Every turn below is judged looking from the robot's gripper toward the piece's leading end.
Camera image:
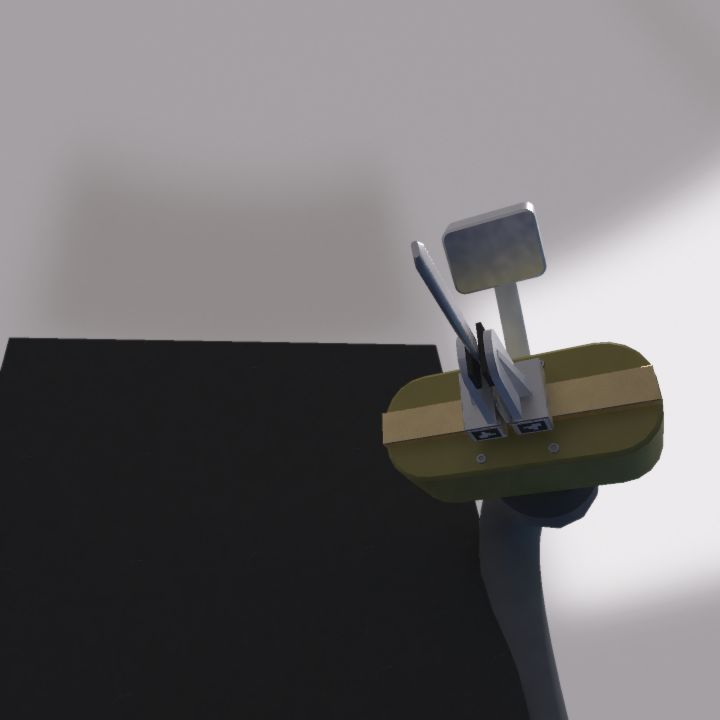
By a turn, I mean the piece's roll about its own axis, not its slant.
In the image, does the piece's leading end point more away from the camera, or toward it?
Toward

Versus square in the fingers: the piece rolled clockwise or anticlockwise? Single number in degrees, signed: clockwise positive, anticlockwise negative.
+6

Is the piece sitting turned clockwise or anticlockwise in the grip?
Clockwise
